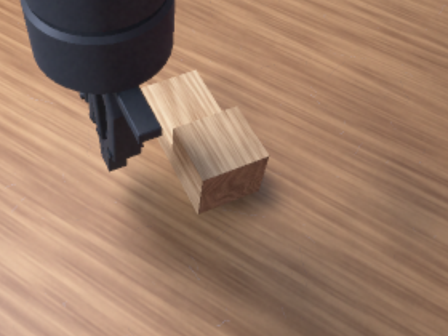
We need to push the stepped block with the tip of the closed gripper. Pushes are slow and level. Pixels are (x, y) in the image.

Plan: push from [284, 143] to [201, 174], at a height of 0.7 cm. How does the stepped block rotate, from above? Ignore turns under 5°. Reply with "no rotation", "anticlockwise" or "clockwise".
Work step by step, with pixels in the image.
In the image, it goes mostly left.
The center of mass is at [204, 143]. Projected to the push's height, it's at [203, 150].
The push's line passes below the center of mass.
Pushing left, below the center of mass, turns it clockwise.
Answer: clockwise
